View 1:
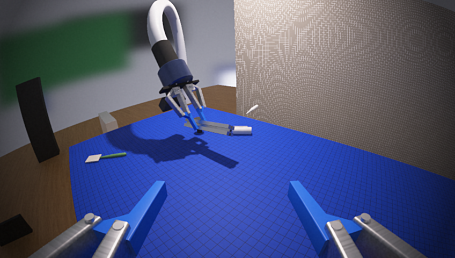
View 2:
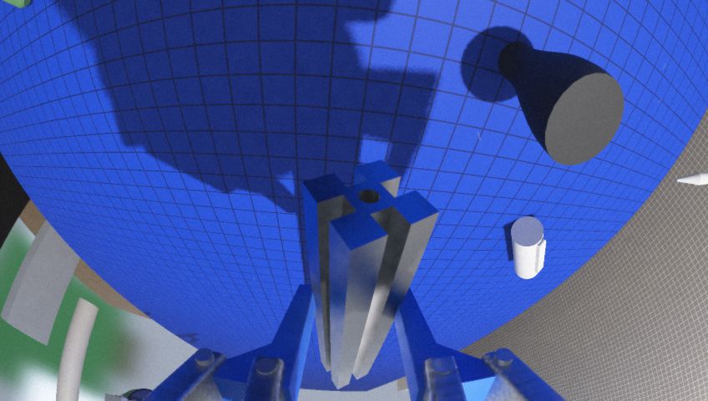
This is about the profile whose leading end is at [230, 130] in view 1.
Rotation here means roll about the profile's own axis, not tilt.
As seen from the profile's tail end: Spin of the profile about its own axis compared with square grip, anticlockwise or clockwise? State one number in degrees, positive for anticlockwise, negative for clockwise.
30.5
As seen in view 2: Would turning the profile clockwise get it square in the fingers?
yes
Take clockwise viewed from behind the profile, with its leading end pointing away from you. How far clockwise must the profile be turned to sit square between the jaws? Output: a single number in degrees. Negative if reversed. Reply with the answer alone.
30.5
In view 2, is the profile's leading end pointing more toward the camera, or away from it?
away
